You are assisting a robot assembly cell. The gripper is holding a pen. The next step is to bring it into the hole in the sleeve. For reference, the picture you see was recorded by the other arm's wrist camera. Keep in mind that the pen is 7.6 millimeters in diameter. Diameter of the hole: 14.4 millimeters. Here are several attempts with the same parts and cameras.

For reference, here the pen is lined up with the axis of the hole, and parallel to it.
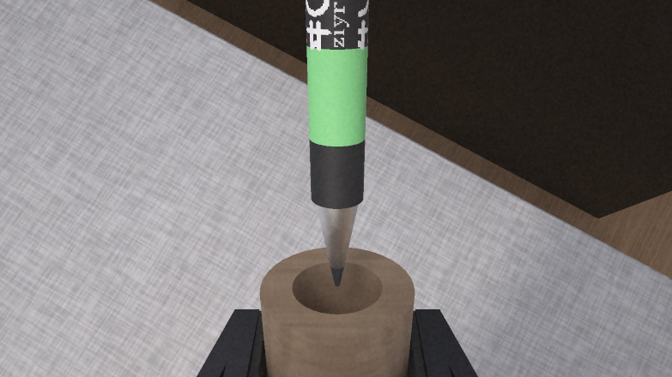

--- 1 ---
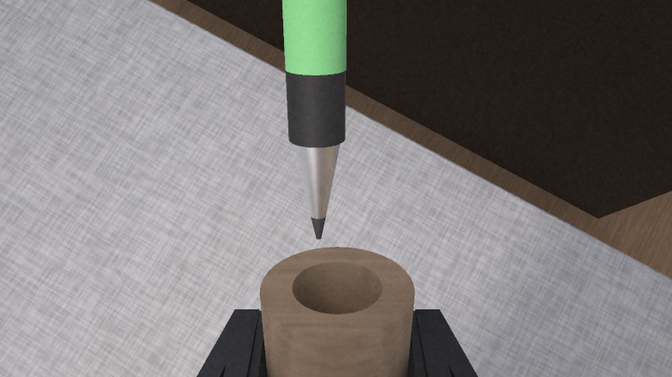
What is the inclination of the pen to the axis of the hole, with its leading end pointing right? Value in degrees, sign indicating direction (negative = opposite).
0
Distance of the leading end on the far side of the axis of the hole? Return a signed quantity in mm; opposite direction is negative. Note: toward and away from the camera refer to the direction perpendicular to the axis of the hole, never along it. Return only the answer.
-1
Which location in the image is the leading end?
(318,238)
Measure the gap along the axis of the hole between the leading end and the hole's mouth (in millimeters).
9 mm

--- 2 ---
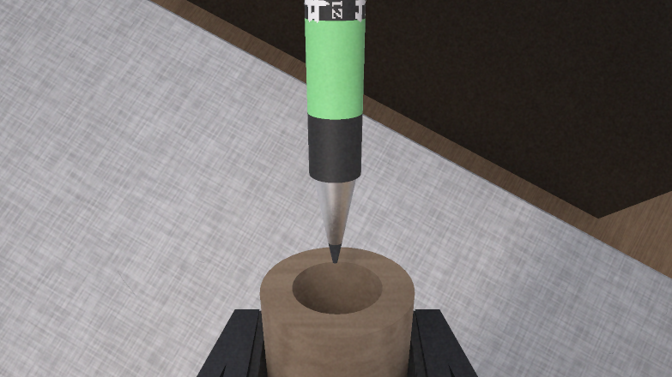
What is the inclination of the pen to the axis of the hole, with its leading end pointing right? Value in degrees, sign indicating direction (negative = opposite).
0
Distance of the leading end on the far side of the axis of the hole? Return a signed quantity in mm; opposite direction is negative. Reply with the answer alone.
2
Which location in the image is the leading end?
(335,262)
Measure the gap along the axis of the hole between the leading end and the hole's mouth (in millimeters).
3 mm
